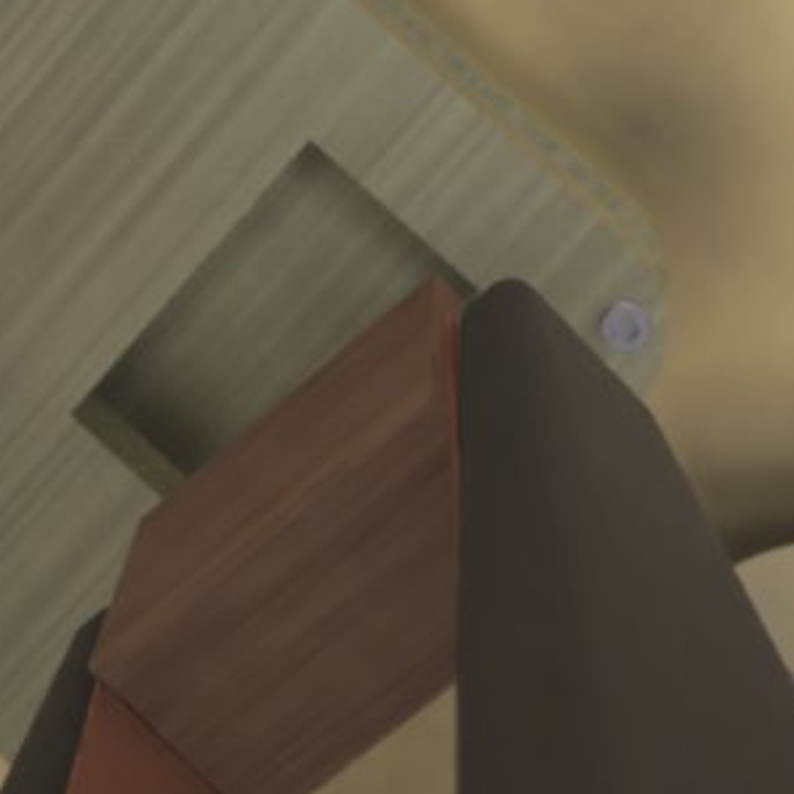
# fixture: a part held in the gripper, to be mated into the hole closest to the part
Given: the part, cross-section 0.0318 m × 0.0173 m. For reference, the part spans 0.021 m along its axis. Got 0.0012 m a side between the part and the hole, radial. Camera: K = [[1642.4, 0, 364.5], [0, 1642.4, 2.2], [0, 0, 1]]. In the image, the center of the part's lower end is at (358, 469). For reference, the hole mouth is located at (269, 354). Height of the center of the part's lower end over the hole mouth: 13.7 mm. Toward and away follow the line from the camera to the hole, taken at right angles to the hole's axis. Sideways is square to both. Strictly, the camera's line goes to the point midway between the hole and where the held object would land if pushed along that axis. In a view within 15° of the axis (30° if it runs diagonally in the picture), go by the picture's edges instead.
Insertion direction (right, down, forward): [0.16, -0.10, 0.98]
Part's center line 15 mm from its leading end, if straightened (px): (324, 549)

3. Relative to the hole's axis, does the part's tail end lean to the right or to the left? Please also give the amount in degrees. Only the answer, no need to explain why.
9 deg right

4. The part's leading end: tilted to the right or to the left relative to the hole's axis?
Left
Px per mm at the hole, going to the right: 11.3
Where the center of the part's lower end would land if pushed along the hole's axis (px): (384, 409)

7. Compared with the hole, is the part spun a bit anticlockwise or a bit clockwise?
clockwise
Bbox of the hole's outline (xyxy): [69, 138, 480, 561]

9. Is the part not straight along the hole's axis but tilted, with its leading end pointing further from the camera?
No

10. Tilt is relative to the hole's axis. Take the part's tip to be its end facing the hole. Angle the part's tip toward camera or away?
away
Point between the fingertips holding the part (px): (358, 527)

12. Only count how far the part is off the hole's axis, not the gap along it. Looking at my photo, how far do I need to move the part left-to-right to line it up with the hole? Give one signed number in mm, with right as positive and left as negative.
-11 mm
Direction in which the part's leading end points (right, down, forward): [0.05, -0.22, 0.97]
